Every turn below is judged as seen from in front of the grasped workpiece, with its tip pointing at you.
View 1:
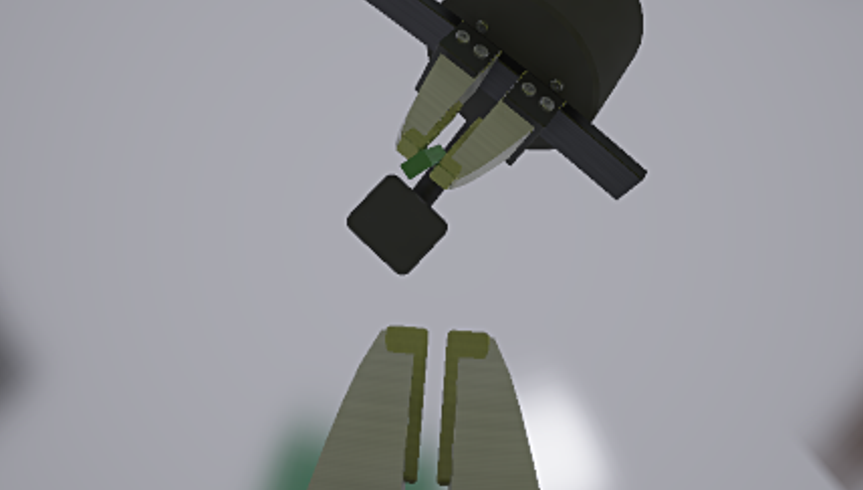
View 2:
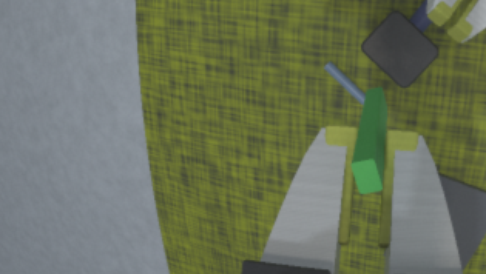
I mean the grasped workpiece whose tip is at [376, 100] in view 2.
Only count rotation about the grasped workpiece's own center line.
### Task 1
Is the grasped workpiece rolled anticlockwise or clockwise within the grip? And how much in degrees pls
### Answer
Clockwise, 18°
